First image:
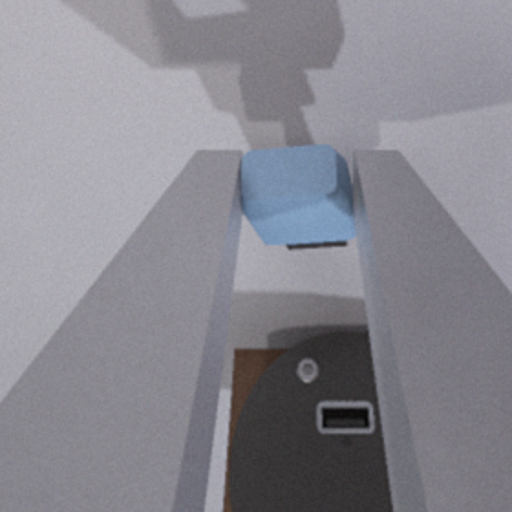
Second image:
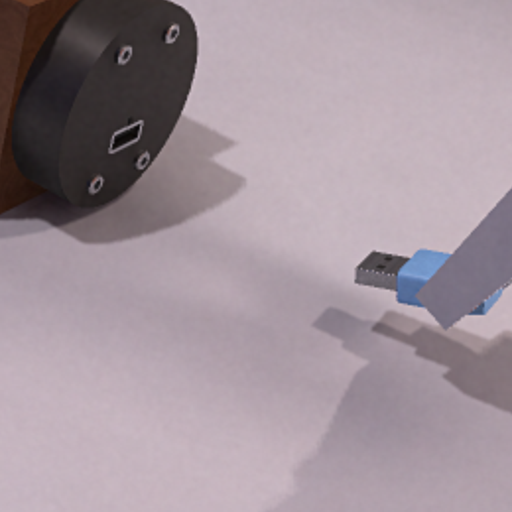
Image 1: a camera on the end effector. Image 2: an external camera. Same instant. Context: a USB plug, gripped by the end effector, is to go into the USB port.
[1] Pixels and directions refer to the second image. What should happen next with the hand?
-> Swing the USB plug's tail end 17 degrees down in the image, pivoting on its tip. Shift the USB plug 1 mm up in the image and 11 mm toward the camera. Then guide it straight in.

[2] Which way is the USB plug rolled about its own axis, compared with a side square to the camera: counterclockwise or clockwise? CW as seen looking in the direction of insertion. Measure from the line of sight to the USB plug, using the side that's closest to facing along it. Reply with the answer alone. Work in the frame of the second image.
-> counterclockwise

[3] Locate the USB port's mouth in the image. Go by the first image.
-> (345, 417)

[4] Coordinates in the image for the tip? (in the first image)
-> (317, 236)

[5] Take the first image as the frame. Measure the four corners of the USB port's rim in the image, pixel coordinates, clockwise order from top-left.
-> (321, 406), (368, 406), (370, 428), (321, 428)

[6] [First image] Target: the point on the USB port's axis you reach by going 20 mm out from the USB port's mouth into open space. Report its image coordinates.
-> (349, 385)

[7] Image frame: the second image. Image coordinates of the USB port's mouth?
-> (126, 136)

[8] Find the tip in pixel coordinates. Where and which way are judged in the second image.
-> (363, 267)

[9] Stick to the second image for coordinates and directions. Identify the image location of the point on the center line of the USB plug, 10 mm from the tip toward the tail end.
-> (400, 273)

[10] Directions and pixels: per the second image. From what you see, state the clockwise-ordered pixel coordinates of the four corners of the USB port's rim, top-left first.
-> (114, 135), (141, 122), (137, 137), (110, 150)

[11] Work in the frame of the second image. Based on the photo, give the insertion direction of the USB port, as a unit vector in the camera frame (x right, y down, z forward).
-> [-0.72, -0.44, 0.53]

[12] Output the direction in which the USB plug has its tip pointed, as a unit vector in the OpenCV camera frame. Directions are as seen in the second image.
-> [-0.83, -0.17, 0.53]

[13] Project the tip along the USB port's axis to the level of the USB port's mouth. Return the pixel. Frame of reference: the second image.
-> (139, 148)

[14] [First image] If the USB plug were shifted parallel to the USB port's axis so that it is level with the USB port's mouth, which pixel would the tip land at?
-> (312, 388)

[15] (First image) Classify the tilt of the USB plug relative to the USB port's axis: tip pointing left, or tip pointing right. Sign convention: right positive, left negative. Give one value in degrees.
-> 7

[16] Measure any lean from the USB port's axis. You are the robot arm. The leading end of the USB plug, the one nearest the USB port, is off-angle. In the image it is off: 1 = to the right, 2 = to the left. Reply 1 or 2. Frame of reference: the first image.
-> 1
